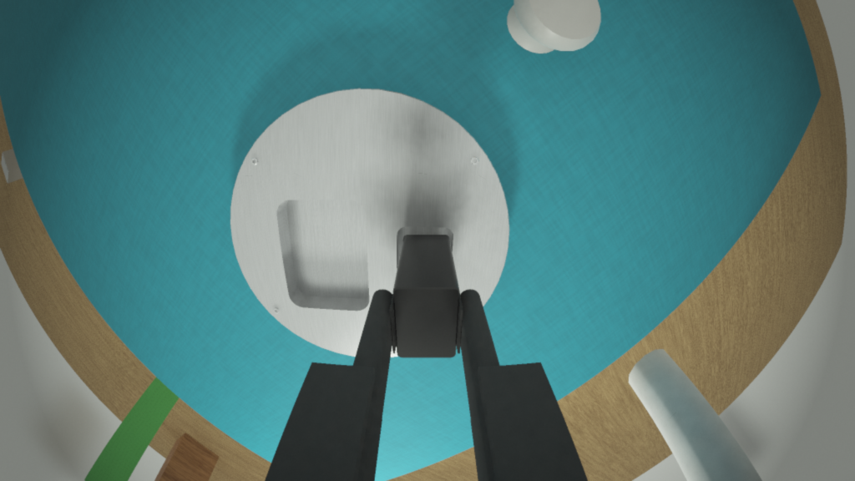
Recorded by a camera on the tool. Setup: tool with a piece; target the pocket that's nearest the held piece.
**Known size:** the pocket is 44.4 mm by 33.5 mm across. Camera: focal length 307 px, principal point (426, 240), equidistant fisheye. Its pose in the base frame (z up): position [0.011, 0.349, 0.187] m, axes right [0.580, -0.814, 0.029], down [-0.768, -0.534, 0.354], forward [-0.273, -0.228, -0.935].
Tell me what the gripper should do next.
Twist the piece 2° clockwise, as seen from its back end. Then slide it straight in.
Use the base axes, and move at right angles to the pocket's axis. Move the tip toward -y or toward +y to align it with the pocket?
+y
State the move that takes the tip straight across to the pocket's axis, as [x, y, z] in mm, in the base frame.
[-0.7, 1.0, 0.0]
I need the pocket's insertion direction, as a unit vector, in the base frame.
[0.00, 0.00, -1.00]
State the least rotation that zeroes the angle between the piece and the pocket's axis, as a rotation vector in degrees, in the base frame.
[1, 1, 0]
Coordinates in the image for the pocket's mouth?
(424, 261)
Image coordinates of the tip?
(426, 263)
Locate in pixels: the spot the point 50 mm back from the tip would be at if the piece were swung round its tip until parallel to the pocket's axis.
(429, 310)
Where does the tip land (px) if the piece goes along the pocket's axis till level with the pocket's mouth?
(426, 261)
